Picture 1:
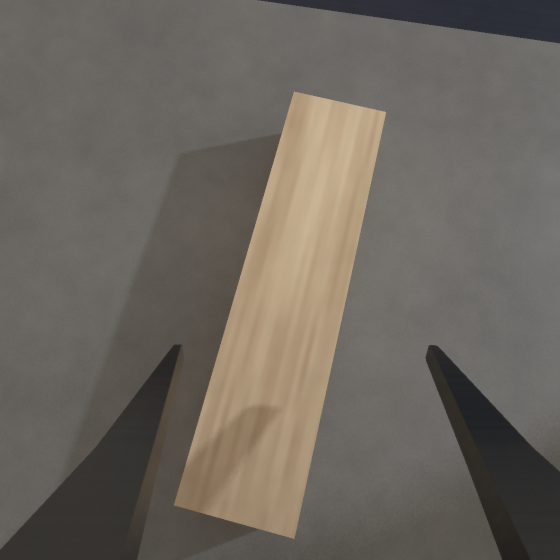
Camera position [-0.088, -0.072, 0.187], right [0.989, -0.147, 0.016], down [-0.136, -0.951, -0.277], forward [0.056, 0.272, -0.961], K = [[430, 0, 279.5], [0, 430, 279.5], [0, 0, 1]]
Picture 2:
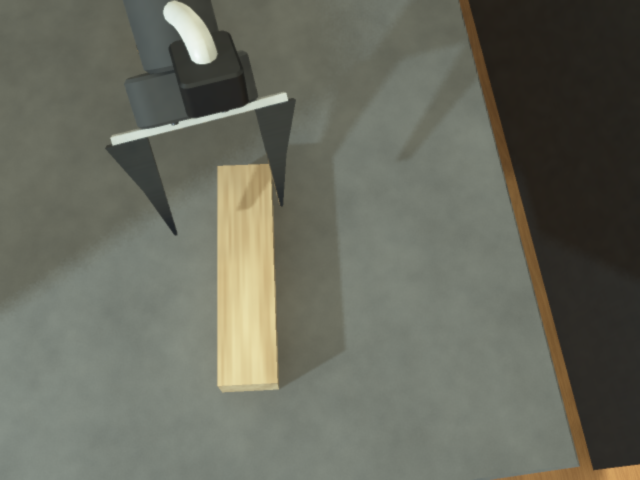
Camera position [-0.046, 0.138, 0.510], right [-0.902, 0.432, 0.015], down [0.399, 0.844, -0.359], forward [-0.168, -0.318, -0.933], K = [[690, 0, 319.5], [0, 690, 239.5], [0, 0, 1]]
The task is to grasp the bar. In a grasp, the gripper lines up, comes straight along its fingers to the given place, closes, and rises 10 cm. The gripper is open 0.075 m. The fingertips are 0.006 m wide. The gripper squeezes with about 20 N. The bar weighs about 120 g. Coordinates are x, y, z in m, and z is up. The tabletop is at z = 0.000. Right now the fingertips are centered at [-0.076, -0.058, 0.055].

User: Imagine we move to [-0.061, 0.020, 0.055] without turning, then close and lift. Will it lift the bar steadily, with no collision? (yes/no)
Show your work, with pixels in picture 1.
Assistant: Open fingertips: [205, 126] and [414, 128]
Their height above the table: 0.055 m
Way in: clear.
Between the pads: nothing. They close 0.031 m to the side of it.
Answer: no
